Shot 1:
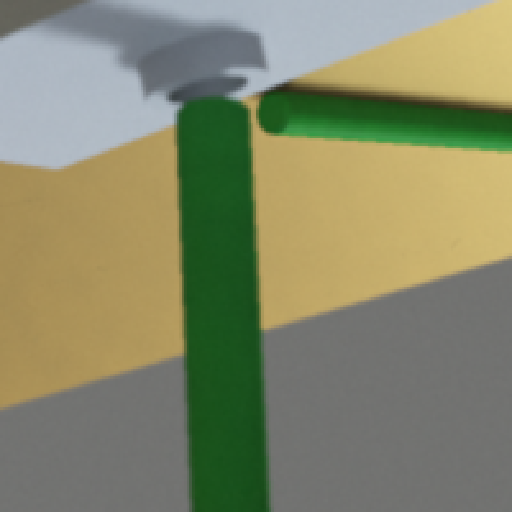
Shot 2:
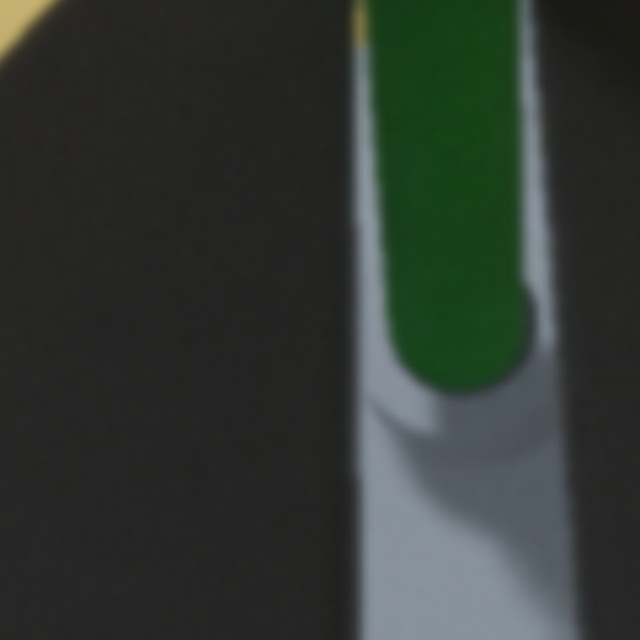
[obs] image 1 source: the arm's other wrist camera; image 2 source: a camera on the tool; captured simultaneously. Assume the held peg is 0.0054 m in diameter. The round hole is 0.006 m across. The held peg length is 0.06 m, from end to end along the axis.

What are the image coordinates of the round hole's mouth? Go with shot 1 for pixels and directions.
(207, 90)
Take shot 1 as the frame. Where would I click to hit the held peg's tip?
(212, 105)
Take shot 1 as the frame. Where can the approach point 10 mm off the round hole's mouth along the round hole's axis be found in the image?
(237, 222)
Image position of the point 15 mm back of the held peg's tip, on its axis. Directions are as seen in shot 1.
(221, 310)
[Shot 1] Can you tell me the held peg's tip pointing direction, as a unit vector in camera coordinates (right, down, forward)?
[-0.01, -0.97, 0.25]
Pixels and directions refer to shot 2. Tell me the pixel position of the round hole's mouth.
(463, 322)
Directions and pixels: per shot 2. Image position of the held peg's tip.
(456, 327)
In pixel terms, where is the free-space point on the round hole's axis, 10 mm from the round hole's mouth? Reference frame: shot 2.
(412, 207)
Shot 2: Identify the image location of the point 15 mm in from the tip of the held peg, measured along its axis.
(448, 161)
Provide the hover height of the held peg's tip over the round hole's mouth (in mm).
1.5
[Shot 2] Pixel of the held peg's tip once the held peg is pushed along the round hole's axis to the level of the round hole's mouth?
(463, 343)
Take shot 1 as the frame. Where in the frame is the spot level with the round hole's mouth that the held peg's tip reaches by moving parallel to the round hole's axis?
(208, 86)
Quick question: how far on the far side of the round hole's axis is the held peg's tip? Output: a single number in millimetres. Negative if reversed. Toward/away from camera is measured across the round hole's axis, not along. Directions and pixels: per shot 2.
-0.8
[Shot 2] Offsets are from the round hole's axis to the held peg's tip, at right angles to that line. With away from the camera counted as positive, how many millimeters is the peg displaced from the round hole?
-0.8 mm
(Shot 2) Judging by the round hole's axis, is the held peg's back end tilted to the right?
Yes
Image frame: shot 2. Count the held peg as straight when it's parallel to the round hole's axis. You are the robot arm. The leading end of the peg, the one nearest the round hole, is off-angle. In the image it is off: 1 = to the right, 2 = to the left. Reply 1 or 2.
2
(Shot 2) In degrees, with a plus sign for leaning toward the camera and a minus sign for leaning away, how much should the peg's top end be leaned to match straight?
-6°
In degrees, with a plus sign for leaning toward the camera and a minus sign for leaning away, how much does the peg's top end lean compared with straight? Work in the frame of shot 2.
+6°
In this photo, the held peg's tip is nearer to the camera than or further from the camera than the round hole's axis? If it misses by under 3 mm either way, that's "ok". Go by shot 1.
ok
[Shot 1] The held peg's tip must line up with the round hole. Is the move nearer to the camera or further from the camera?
Further
